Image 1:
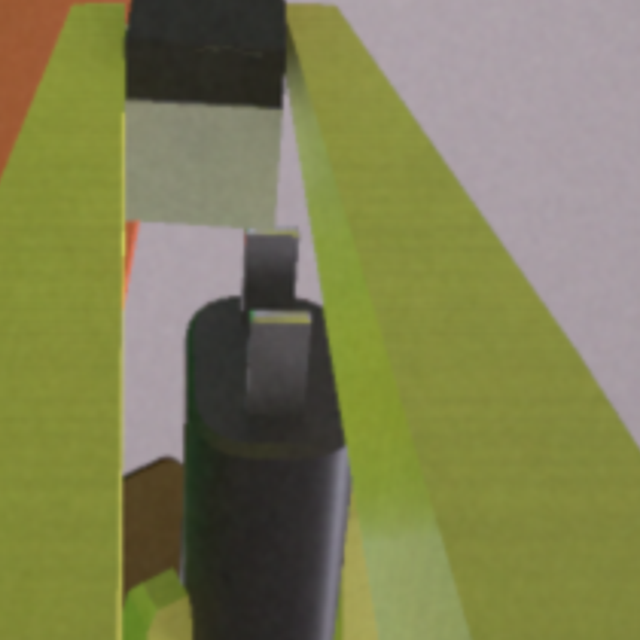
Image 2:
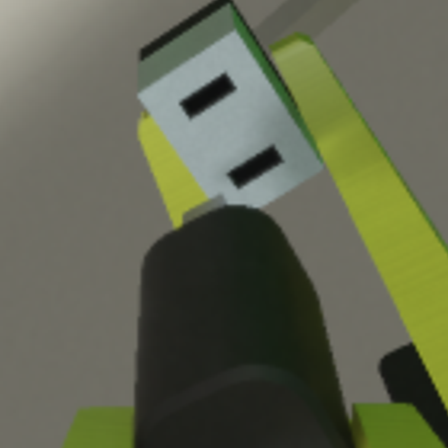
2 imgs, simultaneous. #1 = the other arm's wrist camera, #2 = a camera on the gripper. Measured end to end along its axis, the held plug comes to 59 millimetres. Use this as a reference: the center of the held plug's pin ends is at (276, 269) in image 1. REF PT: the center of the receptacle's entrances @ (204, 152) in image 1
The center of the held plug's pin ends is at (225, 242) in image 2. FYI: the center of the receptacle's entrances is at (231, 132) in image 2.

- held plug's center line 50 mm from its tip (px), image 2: (244, 428)
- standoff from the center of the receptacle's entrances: 6 mm
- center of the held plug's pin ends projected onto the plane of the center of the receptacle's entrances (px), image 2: (223, 225)
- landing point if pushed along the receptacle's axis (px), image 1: (279, 227)

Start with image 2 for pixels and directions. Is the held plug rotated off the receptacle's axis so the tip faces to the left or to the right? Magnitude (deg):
0°

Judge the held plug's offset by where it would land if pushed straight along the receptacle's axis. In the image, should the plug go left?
No

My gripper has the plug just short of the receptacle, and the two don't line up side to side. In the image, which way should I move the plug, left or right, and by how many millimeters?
Right, 3 mm

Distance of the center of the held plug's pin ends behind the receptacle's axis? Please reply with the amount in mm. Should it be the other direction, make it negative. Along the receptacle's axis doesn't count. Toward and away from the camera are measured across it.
14

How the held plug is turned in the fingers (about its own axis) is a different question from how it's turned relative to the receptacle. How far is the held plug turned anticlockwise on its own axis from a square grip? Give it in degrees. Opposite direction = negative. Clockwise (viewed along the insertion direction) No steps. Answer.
29

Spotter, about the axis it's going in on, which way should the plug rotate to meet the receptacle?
Counterclockwise

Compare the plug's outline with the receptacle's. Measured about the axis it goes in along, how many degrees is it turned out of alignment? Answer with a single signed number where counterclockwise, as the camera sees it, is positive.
-4 degrees

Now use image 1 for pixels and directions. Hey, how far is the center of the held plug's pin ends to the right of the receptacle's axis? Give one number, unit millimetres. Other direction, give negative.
9

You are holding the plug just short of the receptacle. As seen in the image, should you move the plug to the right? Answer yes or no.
No
